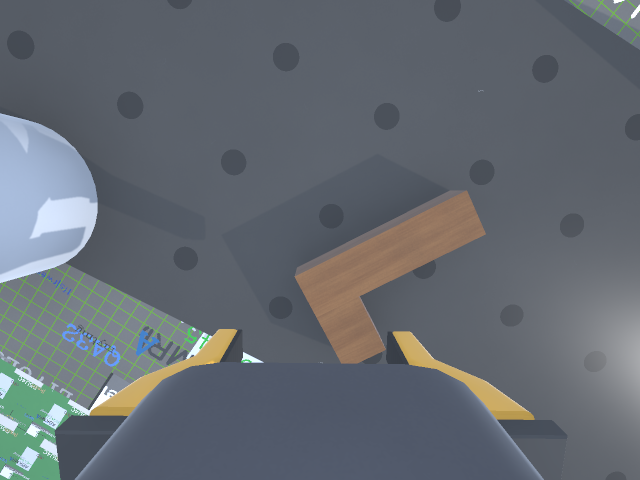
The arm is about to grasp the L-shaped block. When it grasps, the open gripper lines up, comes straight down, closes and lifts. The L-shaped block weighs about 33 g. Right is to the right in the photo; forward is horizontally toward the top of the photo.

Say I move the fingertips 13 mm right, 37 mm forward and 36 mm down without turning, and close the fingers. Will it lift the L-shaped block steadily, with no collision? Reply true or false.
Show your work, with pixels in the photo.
Open fingertips: (281, 240) and (398, 242)
Their height above the table: 10 mm
Way in: a finger hits the L-shaped block at (406, 233).
Answer: false

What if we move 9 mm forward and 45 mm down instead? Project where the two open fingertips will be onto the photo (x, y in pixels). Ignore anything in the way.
(261, 289) and (369, 290)

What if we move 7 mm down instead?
(246, 336) and (383, 338)

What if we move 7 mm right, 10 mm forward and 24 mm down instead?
(268, 300) and (391, 302)

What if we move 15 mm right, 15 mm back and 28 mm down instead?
(286, 344) and (403, 345)

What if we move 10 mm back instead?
(243, 366) and (385, 368)

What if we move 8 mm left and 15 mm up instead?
(210, 361) and (371, 363)

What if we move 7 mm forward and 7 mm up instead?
(238, 335) and (390, 337)

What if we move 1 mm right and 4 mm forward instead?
(244, 335) and (388, 337)
